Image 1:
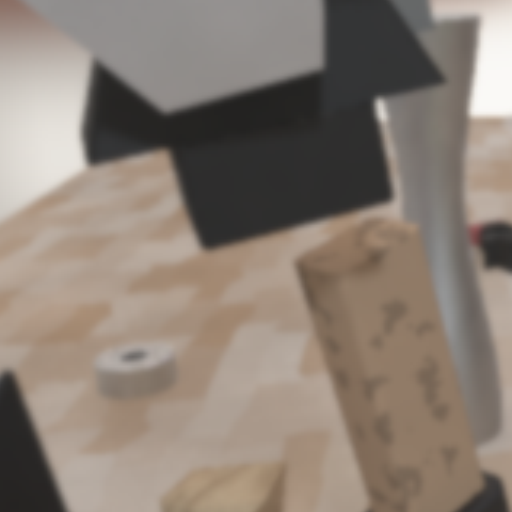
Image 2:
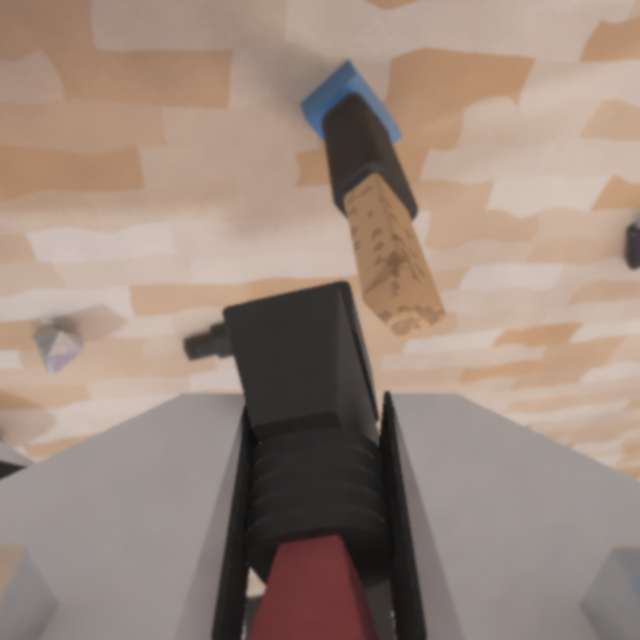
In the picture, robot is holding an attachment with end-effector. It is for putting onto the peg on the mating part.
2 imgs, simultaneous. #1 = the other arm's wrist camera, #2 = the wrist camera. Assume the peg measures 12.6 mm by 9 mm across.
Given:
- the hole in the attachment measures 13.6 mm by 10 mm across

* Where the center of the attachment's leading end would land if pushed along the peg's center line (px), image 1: (321, 313)
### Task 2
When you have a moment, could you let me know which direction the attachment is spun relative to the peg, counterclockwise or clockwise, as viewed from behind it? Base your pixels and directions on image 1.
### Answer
Clockwise
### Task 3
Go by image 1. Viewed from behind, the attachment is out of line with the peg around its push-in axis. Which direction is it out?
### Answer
Clockwise
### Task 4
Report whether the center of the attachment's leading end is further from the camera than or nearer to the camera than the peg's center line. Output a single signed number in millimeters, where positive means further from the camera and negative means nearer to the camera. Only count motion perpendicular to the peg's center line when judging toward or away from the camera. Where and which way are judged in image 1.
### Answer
-15.1
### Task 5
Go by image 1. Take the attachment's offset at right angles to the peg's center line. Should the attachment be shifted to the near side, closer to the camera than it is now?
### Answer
No
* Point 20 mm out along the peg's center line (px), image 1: (307, 73)
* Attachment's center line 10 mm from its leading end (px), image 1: (263, 102)
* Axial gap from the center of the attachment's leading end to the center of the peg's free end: 12.1 mm
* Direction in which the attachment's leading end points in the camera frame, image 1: [0.12, 0.89, 0.44]
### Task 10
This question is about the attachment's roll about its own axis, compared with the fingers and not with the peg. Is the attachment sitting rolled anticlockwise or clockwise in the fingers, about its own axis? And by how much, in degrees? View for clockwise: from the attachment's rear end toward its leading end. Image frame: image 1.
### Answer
Anticlockwise, 14 degrees
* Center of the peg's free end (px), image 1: (356, 243)
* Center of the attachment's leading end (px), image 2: (311, 338)
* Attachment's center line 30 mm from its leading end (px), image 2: (321, 542)
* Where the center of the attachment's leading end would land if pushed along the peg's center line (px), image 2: (308, 289)
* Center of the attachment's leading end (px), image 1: (287, 203)
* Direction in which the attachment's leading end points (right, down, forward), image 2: [-0.05, -0.70, 0.71]
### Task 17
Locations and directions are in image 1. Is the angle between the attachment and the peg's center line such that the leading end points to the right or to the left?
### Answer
Left
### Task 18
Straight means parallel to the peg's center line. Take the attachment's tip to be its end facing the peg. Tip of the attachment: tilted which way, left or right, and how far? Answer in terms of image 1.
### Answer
3° to the left
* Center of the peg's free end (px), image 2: (404, 307)
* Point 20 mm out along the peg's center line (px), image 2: (429, 394)
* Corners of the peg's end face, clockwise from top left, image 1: (289, 261), (371, 215), (422, 225), (339, 274)
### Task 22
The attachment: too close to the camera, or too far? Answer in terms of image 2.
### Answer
Too close
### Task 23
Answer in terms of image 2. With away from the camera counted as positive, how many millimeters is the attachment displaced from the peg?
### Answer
-6.7 mm
